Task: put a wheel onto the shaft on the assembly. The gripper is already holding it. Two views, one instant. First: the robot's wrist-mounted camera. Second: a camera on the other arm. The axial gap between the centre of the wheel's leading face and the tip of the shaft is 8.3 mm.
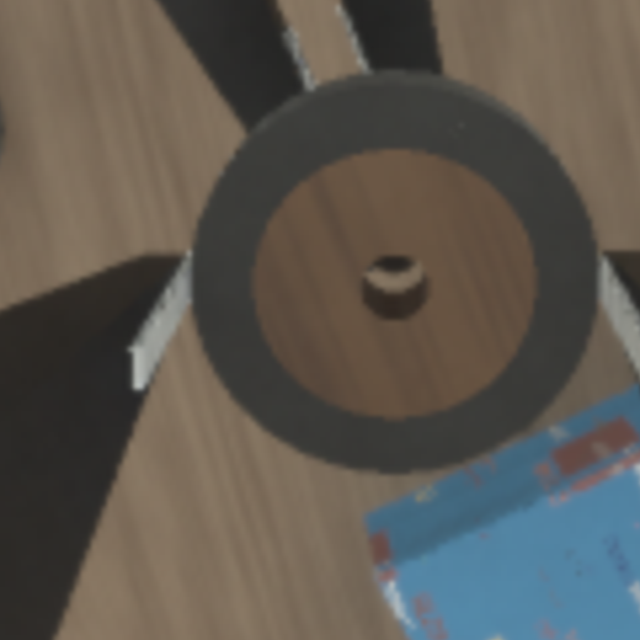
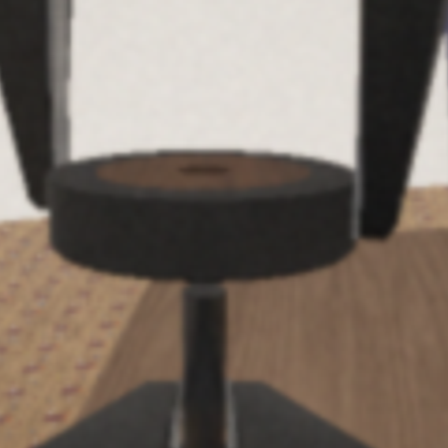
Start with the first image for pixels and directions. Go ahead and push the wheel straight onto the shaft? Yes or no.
Yes. It's lined up and straight, so push it straight on.

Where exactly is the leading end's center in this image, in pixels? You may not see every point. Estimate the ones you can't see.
(394, 260)

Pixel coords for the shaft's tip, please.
(393, 246)

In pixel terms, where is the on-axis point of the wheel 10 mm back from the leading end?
(394, 283)

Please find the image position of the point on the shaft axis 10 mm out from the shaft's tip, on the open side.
(393, 266)

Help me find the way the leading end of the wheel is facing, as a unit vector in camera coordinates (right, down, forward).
[-0.01, -0.17, 0.99]

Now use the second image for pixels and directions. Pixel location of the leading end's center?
(203, 242)

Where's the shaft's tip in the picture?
(204, 290)

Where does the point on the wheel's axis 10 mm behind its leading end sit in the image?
(203, 181)

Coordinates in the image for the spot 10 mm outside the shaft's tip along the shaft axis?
(204, 231)

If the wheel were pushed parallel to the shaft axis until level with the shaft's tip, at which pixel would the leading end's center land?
(203, 290)

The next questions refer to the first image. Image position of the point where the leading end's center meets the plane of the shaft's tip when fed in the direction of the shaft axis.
(394, 244)
